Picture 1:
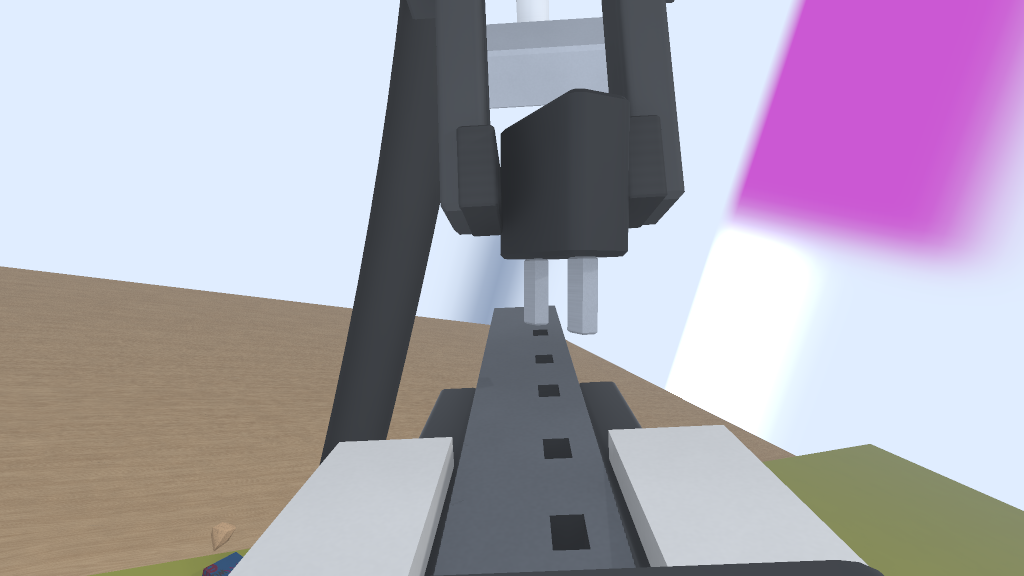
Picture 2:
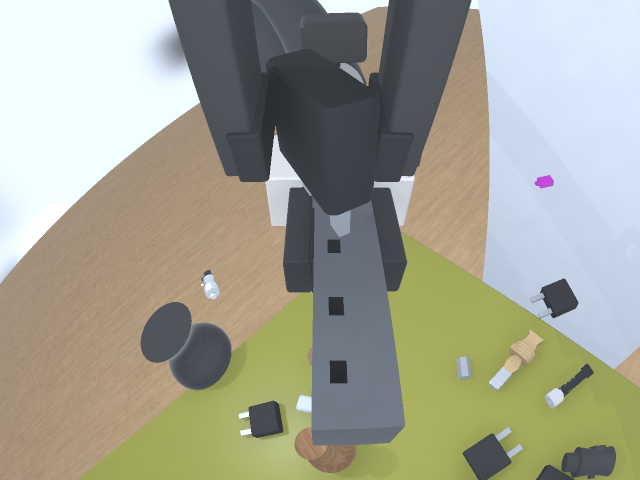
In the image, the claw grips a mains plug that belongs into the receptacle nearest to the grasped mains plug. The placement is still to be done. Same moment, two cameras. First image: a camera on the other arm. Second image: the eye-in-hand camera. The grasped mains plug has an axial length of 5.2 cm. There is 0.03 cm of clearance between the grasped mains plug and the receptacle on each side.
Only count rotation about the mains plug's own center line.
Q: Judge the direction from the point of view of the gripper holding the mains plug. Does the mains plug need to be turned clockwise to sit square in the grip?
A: yes

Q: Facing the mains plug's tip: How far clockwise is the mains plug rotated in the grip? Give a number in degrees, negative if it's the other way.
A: 27

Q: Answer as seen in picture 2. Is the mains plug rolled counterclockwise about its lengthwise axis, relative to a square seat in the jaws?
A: yes

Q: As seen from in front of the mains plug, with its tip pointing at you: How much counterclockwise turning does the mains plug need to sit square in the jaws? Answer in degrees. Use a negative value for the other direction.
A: 27
